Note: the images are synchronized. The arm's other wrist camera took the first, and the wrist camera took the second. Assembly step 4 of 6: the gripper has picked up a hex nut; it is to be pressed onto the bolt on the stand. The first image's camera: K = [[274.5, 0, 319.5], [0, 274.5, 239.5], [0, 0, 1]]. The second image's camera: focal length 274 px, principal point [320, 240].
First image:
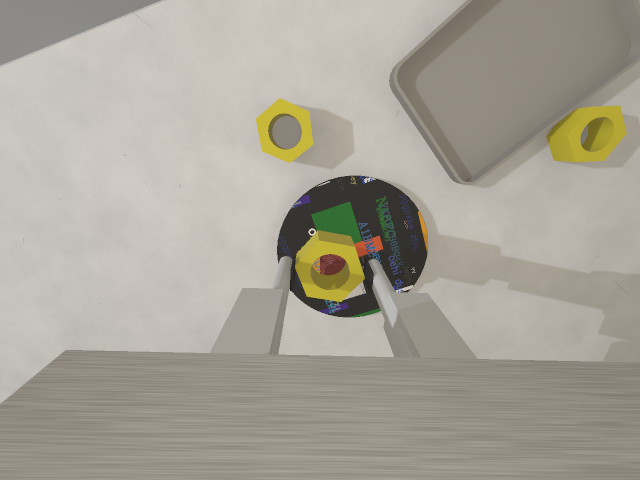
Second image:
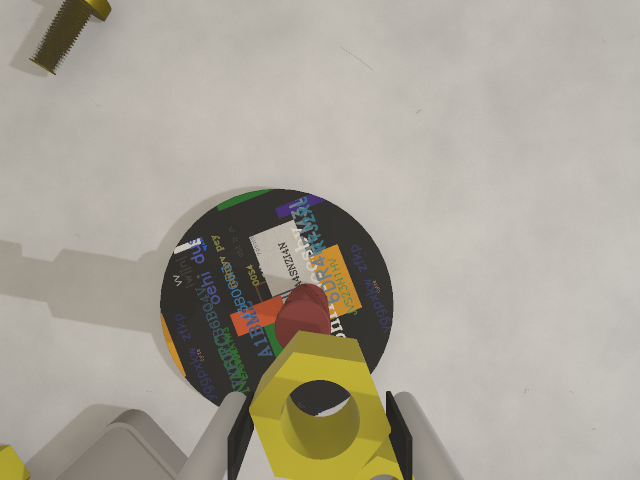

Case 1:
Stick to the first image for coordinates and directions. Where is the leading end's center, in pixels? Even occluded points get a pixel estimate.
[328, 259]
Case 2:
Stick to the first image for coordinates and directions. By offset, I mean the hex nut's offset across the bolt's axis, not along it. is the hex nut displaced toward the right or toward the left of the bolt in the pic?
toward the left
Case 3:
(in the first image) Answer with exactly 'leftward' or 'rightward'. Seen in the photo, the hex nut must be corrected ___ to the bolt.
rightward
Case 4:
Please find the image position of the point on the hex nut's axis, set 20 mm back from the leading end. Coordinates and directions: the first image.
[330, 272]
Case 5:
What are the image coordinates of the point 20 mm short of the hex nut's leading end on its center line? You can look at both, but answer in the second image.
[320, 418]
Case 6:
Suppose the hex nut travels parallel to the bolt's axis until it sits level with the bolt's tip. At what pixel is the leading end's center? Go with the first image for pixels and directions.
[328, 254]
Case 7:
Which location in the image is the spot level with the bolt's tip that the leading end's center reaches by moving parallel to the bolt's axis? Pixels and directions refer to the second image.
[320, 374]
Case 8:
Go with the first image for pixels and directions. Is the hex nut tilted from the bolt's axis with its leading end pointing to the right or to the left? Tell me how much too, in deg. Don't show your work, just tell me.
0°
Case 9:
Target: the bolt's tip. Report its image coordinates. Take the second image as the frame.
[302, 328]
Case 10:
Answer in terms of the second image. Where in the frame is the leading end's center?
[320, 384]
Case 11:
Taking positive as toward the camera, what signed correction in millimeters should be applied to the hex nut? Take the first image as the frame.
-20 mm
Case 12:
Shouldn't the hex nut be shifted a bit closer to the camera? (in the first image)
No
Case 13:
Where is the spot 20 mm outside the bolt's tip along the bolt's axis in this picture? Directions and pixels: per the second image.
[298, 347]
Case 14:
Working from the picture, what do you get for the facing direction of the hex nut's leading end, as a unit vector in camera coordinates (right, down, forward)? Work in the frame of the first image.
[-0.02, -0.33, 0.94]
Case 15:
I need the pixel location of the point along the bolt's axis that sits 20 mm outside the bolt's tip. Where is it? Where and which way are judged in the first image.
[338, 292]
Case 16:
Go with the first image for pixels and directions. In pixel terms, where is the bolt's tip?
[336, 278]
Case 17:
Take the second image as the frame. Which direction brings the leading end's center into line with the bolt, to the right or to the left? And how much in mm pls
left, 9 mm
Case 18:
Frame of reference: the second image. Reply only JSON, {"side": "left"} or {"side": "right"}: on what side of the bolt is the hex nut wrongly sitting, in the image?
{"side": "right"}
